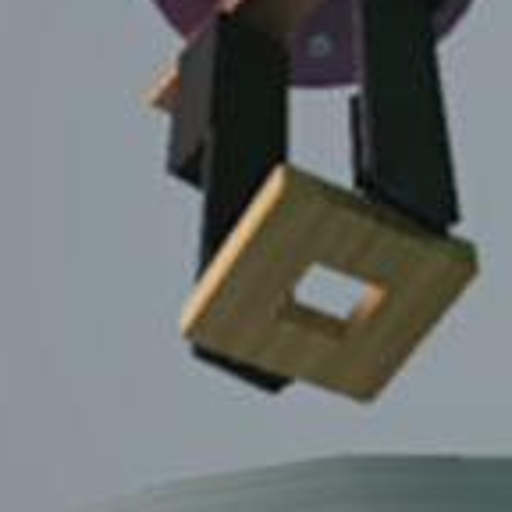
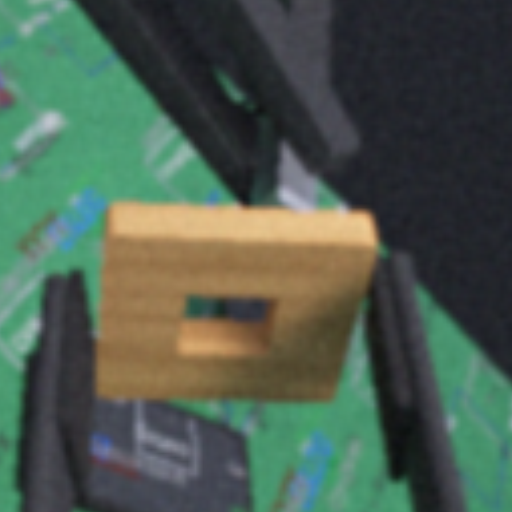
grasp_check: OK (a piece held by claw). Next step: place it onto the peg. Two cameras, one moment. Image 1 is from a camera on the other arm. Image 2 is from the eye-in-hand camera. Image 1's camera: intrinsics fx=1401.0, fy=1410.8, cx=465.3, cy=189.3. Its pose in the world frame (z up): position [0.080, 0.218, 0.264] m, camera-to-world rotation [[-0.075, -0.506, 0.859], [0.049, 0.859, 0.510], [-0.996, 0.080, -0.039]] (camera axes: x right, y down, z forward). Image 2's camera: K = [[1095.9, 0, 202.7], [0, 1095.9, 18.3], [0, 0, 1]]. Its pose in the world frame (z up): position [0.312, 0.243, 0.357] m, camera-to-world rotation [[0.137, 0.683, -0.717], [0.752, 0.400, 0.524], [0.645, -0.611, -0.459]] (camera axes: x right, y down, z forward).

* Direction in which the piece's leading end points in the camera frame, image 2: [-0.03, -0.61, 0.79]
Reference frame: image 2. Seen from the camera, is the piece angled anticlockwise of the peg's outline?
Yes
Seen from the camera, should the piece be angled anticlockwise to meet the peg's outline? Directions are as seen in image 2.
No
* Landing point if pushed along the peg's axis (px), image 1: x=336, y=448
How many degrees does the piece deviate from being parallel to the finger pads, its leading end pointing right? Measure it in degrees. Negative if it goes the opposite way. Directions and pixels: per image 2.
0
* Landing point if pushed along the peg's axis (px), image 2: x=240, y=178
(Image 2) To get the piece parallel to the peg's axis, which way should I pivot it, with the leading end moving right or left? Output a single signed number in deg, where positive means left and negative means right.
-8
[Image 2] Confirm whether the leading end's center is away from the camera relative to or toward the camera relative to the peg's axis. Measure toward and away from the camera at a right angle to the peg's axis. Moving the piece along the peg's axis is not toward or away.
Toward
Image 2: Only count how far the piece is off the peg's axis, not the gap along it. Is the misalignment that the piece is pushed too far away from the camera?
No
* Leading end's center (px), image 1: x=329, y=304
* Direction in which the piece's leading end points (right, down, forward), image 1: [0.10, 0.63, -0.77]
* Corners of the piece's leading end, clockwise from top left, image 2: x=105, y=201, x=372, y=212, x=329, y=371, x=96, y=365
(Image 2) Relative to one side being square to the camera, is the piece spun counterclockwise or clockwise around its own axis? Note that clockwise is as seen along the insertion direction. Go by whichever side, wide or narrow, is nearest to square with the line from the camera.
Clockwise
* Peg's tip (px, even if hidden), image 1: x=348, y=481
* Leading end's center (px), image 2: x=226, y=293
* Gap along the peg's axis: 22.4 mm
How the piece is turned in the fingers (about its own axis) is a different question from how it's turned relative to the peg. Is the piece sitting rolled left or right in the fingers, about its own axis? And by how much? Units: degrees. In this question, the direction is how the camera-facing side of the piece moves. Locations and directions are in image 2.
Right, 8°
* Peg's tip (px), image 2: x=282, y=216
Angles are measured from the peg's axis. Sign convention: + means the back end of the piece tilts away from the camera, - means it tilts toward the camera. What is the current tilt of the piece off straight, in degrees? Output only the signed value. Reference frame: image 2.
+7
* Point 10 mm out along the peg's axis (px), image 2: x=279, y=265
